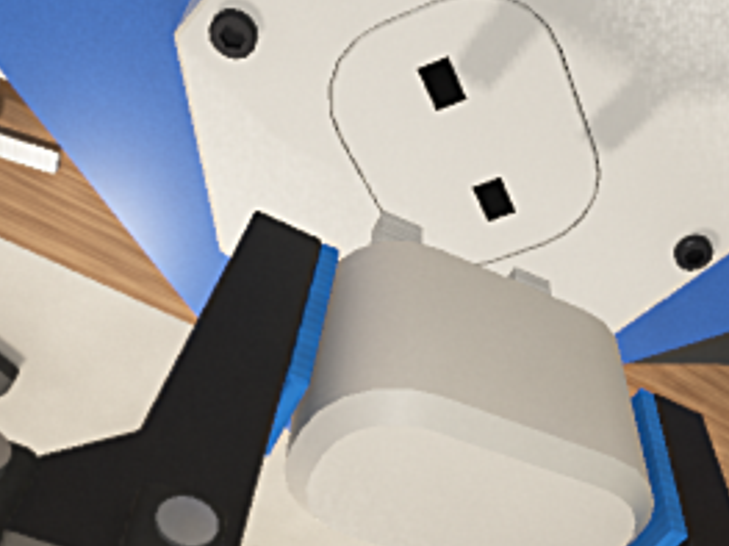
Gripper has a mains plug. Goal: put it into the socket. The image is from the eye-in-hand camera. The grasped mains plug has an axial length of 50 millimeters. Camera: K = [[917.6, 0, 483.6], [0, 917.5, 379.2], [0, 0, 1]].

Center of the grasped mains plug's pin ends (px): x=462, y=254
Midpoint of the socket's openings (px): x=469, y=144
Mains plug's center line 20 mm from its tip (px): x=467, y=341
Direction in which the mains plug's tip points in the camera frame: [-0.05, -0.69, 0.73]
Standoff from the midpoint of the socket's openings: 17.5 mm
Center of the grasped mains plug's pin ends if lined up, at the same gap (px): x=473, y=205
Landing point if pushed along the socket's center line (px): x=459, y=192

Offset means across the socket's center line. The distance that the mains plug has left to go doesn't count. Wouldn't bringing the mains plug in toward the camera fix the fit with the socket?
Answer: Yes

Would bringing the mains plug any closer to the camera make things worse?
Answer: No

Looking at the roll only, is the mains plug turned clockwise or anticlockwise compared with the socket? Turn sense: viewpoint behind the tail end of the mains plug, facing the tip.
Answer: Anticlockwise

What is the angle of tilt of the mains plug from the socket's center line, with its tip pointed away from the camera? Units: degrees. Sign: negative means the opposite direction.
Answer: 0

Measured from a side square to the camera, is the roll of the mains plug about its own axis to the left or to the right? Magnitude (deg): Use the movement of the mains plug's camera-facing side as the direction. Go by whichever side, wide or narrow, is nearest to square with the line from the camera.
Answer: 30° right
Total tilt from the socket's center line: 0°
